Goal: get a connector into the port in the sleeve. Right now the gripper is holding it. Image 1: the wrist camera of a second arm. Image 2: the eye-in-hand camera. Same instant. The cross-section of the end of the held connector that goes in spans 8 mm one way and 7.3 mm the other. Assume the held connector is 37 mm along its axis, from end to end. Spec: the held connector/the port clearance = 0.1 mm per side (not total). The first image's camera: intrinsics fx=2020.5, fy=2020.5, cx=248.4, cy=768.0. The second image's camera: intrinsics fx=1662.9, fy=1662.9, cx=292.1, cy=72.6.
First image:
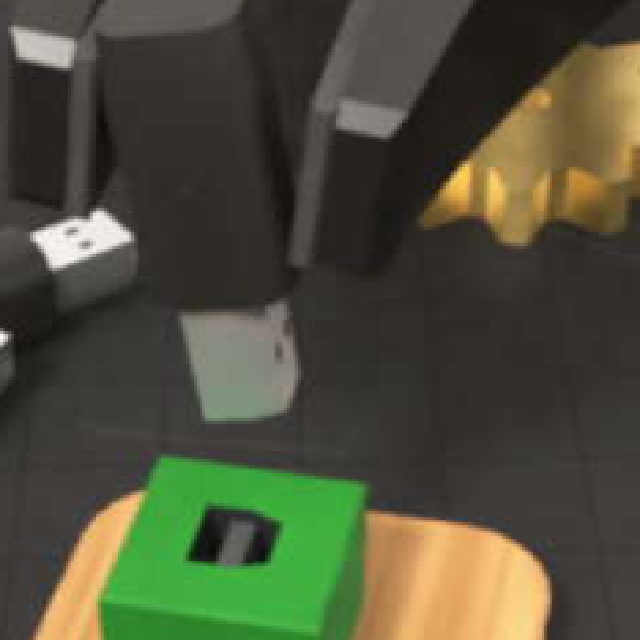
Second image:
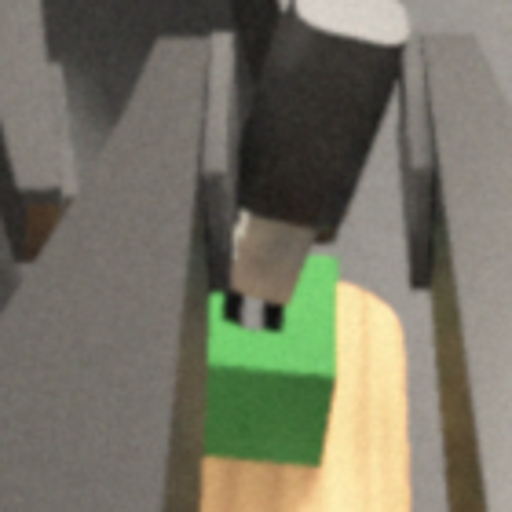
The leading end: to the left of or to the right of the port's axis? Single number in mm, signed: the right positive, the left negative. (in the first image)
2.0

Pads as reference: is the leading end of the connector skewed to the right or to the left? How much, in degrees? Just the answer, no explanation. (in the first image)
right, 17 deg

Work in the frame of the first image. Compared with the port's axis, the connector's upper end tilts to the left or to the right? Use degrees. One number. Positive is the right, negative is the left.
-9

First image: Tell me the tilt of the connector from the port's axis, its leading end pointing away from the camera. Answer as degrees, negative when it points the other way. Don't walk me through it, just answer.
-2

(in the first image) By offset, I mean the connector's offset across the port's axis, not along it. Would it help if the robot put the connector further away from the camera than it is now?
No

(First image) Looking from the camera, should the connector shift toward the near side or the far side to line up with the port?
Near side
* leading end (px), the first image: [254, 395]
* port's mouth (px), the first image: [235, 537]
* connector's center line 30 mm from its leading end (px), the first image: [188, 85]
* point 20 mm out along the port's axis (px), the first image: [229, 357]
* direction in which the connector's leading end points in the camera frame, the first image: [0.18, 0.70, 0.70]
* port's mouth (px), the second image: [253, 306]
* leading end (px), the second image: [258, 275]
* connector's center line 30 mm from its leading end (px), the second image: [333, 63]
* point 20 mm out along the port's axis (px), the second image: [270, 175]
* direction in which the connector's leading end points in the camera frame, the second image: [-0.27, 0.79, 0.55]
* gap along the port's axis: 11.1 mm
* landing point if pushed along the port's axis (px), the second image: [248, 347]
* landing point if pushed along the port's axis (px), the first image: [256, 491]
